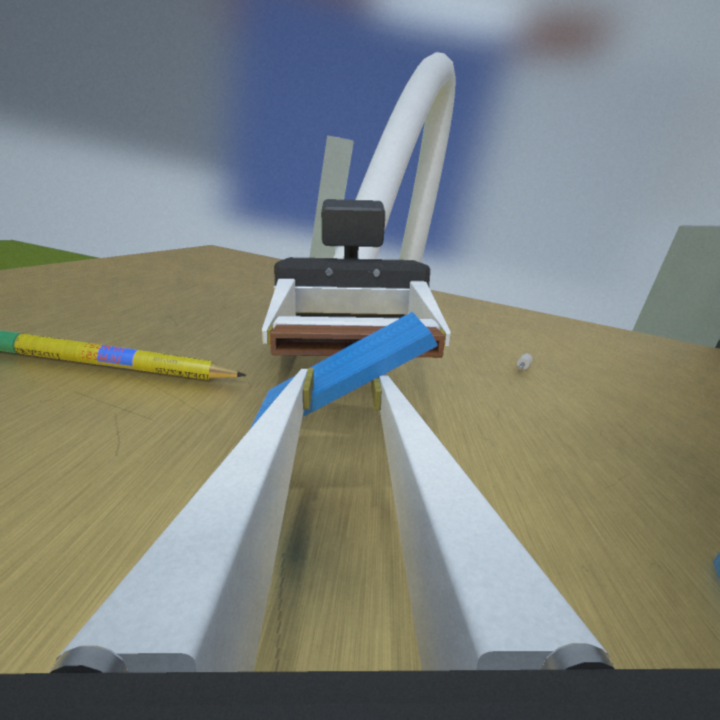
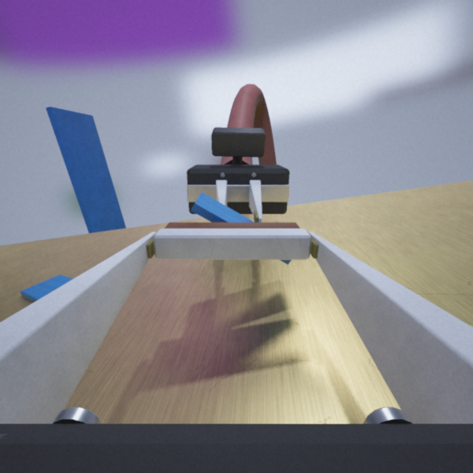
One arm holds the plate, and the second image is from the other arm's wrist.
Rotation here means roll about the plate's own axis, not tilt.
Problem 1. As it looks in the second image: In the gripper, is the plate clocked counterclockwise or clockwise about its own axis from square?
Clockwise

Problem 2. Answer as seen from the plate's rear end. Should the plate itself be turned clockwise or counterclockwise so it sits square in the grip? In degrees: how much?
Clockwise, 31°

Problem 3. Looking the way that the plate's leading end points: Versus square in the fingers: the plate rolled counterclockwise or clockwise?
Counterclockwise

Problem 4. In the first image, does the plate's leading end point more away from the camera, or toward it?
Away

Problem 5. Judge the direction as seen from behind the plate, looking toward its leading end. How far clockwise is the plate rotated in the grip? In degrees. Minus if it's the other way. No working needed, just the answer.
-31
